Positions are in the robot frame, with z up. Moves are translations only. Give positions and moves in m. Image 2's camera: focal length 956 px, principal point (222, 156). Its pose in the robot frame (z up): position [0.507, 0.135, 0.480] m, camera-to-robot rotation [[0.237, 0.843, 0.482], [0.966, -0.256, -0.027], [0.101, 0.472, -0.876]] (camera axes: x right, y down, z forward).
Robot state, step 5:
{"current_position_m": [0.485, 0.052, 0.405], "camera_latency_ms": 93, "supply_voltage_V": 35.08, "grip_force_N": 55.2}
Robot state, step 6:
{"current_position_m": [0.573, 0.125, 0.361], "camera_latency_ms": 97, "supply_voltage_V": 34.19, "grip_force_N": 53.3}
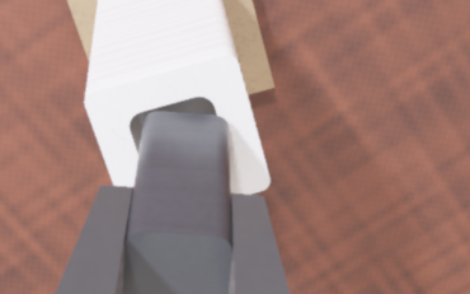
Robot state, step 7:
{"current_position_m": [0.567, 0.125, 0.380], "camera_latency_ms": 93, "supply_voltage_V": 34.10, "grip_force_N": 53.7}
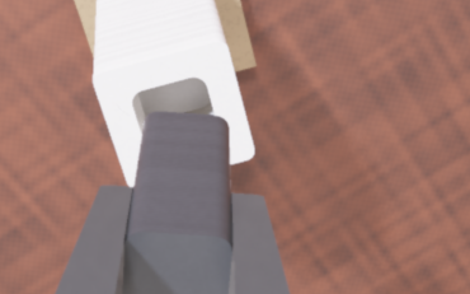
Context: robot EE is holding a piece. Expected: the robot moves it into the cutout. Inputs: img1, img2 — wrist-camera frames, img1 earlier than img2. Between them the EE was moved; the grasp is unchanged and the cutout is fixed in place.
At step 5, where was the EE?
[0.485, 0.052, 0.405]

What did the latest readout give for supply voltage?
34.10 V

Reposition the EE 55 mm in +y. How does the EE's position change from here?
[0.000, 0.055, 0.000]
